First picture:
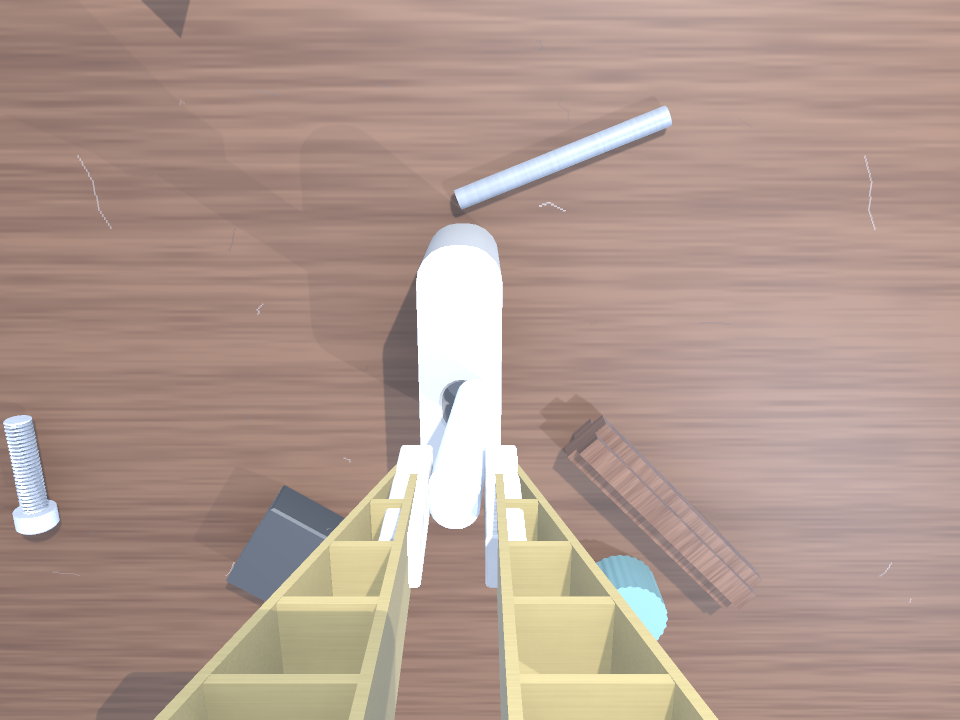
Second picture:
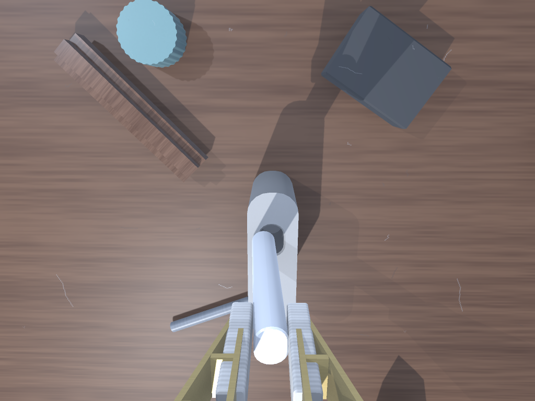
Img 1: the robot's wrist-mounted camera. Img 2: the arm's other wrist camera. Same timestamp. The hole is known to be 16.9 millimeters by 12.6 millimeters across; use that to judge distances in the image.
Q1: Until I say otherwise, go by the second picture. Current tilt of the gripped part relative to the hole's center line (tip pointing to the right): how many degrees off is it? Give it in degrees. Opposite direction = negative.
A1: -3.5

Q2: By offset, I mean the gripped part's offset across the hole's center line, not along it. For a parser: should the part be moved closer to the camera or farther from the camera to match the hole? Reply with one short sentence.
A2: It should be moved closer to the camera.

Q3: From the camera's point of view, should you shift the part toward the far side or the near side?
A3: The near side

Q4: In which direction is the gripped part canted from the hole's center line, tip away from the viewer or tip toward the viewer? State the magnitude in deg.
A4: Toward, 3.9 degrees

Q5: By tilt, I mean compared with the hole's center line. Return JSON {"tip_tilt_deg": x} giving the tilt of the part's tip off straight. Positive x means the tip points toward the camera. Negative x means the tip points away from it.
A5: {"tip_tilt_deg": 3.9}
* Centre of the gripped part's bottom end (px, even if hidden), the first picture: (475, 402)
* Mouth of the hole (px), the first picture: (461, 407)
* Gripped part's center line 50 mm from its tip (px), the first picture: (462, 460)
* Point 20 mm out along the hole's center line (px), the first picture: (460, 431)
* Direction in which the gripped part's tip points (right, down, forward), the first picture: [0.06, -0.24, 0.97]
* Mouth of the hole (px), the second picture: (271, 240)
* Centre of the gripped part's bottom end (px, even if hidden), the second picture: (263, 244)
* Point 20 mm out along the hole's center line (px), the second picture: (271, 257)
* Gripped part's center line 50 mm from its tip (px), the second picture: (268, 304)
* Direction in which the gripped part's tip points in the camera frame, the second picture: [-0.05, -0.35, 0.94]
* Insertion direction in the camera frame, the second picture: [0.01, -0.28, 0.96]
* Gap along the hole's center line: 0.8 mm
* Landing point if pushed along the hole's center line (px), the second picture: (263, 243)
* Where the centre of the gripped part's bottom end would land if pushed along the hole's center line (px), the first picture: (475, 401)
